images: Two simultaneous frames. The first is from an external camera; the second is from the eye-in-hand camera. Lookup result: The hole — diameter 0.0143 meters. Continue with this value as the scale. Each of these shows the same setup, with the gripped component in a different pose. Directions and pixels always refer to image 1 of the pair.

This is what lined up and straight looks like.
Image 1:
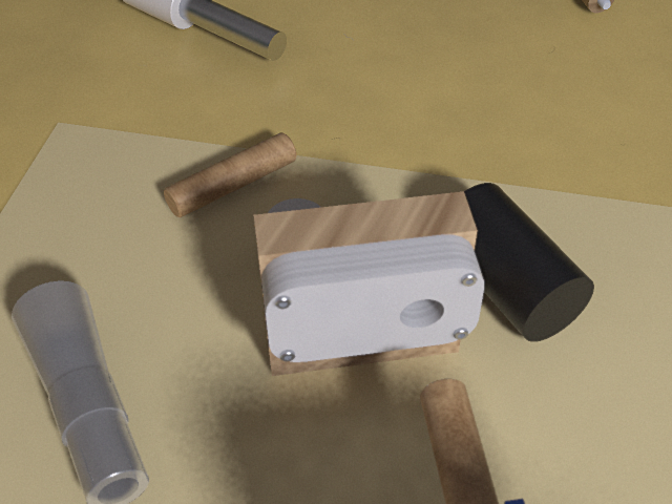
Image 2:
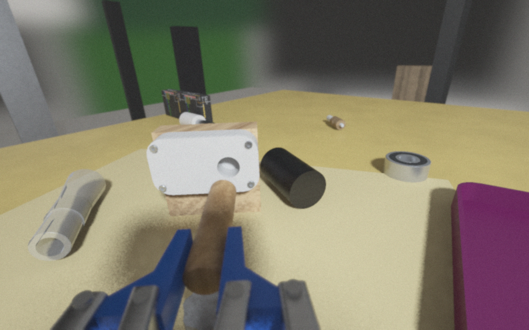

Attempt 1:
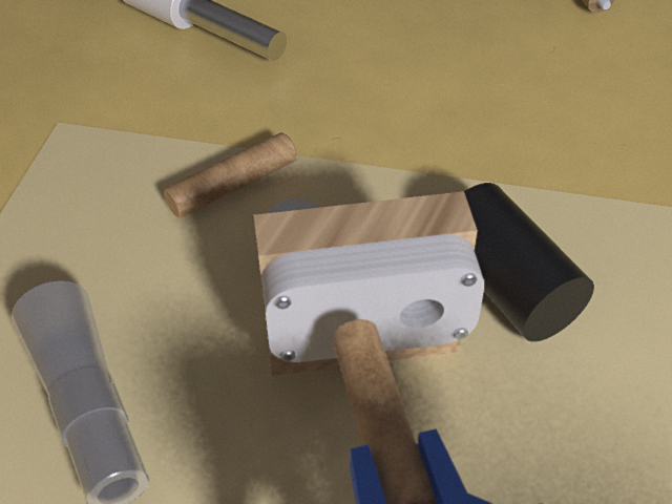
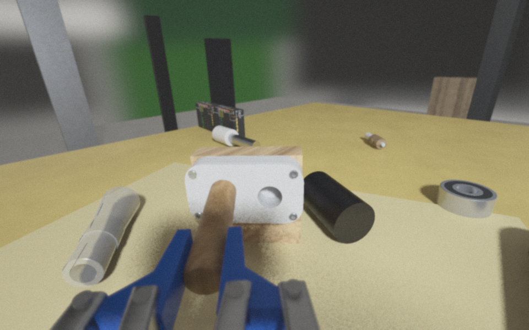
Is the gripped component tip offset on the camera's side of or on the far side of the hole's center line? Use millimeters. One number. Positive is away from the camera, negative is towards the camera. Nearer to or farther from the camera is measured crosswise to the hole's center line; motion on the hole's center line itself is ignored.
-14.1

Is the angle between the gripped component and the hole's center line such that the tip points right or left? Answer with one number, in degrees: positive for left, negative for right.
5

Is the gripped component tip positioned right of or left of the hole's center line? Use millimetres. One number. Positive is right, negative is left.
-21.5

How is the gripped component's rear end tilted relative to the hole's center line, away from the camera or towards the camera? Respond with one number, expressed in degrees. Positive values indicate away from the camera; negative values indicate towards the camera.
3

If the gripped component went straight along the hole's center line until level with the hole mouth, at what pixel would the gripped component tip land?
(347, 302)
